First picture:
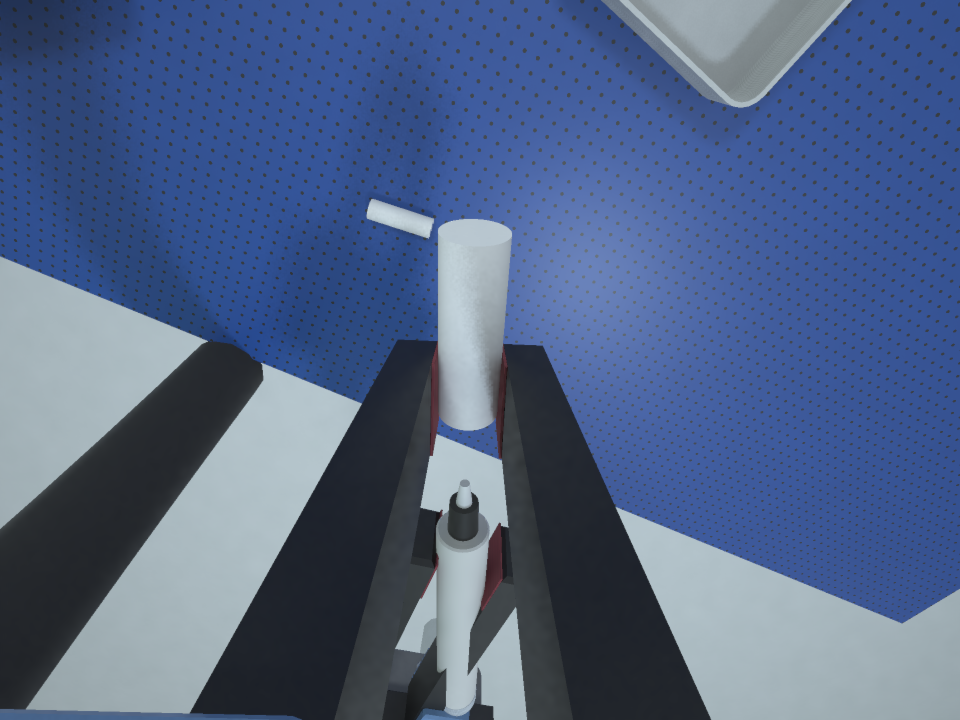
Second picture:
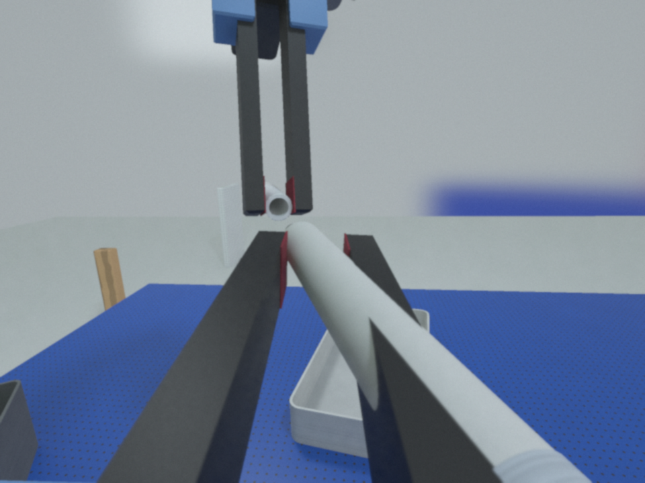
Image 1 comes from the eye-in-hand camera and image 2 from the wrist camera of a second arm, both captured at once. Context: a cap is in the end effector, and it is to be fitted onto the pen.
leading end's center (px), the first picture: (467, 411)
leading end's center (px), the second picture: (278, 207)
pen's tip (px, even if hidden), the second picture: (290, 228)
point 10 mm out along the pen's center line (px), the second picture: (285, 222)
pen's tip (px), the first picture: (464, 483)
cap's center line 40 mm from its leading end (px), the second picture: (267, 194)
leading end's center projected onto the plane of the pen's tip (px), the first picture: (464, 492)
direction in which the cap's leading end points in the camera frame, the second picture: [0.29, 0.29, -0.91]
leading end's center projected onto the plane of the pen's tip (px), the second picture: (290, 220)
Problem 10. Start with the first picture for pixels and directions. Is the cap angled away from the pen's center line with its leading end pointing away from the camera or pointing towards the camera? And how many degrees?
0°
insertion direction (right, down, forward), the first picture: [-0.05, 0.82, 0.57]
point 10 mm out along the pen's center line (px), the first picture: (465, 456)
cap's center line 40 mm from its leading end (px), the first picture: (474, 248)
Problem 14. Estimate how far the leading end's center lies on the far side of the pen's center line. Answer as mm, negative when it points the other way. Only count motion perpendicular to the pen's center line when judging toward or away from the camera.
-3
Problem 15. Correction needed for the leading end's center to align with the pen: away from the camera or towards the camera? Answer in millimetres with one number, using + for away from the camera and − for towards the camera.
3
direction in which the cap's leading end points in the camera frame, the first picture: [-0.05, 0.82, 0.57]
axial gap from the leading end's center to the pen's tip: 28 mm
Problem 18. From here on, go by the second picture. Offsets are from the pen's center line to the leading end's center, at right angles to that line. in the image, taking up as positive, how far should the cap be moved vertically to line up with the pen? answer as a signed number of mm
-3 mm
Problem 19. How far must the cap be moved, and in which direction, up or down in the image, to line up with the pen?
3 mm down
